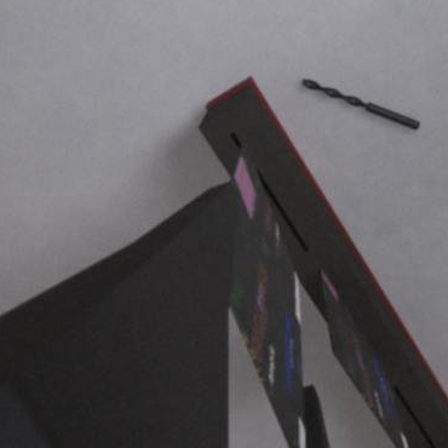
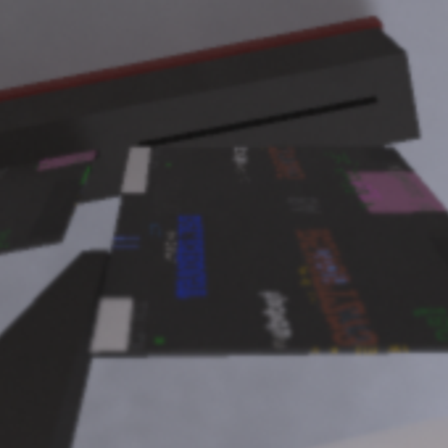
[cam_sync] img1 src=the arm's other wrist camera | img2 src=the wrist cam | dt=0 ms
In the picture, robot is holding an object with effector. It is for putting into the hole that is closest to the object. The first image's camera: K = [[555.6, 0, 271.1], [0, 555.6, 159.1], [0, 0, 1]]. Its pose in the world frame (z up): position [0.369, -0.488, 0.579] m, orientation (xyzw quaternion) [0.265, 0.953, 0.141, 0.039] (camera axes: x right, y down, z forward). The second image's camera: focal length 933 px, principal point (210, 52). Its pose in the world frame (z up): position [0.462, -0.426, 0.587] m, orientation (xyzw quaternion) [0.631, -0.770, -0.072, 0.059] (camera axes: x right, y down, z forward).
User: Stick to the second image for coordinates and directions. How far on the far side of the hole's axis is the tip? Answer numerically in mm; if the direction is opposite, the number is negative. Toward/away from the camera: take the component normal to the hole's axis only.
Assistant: 0.4
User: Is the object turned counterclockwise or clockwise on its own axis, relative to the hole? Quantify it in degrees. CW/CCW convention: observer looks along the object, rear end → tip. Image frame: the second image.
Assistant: 11° clockwise
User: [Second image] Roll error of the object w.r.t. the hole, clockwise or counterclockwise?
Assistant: clockwise
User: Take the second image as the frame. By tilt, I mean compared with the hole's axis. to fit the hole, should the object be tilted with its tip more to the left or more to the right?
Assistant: right
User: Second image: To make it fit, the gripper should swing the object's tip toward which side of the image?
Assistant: Right
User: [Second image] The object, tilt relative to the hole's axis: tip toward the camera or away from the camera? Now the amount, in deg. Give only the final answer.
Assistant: 1° away
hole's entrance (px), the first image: (270, 194)
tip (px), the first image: (271, 213)
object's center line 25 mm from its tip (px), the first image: (269, 243)
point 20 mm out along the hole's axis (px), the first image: (270, 214)
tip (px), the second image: (262, 148)
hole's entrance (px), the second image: (257, 122)
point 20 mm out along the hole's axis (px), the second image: (262, 147)
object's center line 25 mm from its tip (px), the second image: (274, 186)
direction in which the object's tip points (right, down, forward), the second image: [-0.03, -0.17, 0.99]
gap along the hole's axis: 19.3 mm
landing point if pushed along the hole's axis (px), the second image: (257, 124)
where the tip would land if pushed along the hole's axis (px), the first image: (271, 193)
